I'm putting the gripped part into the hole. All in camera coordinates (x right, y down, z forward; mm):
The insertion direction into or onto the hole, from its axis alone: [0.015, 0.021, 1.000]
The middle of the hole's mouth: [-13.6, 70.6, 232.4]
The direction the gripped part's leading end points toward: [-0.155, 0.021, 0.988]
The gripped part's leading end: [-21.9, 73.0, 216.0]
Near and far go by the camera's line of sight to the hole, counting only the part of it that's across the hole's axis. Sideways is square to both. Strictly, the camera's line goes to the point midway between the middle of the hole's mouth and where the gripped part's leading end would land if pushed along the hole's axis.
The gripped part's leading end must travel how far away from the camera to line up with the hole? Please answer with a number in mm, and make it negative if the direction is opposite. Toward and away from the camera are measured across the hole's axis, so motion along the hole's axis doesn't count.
-5.1

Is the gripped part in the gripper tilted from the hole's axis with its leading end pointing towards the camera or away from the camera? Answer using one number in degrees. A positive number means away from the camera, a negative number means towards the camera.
3

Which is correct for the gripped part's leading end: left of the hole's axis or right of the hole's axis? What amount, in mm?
left, 6.8 mm

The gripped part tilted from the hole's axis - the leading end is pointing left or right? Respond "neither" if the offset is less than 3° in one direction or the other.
left
